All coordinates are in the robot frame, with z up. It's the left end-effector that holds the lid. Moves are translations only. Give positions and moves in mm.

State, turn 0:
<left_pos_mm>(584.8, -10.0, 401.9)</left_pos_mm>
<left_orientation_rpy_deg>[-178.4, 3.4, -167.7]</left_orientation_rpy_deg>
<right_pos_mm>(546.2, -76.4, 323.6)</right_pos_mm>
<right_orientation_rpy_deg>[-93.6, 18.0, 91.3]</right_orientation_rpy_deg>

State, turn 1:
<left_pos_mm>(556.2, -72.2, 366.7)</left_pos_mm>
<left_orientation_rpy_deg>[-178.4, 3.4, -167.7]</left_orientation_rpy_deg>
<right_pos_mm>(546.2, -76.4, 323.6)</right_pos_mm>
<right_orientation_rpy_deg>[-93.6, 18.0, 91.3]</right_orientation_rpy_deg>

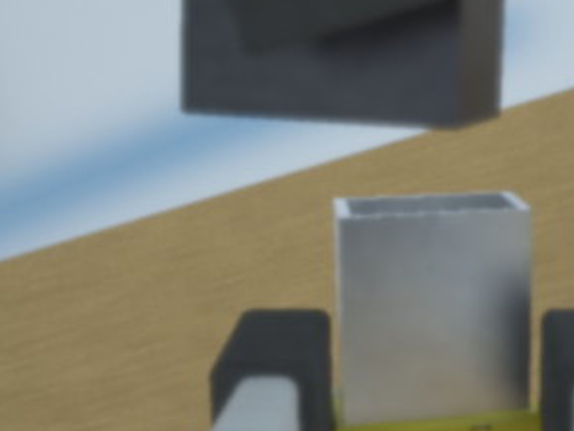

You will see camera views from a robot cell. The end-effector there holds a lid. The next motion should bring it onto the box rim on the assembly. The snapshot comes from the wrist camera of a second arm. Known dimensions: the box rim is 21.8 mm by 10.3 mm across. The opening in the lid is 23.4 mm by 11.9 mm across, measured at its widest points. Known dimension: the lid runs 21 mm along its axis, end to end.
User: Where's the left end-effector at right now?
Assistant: (556.2, -72.2, 366.7)
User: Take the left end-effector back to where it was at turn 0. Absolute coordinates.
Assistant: (584.8, -10.0, 401.9)
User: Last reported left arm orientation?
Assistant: [-178.4, 3.4, -167.7]
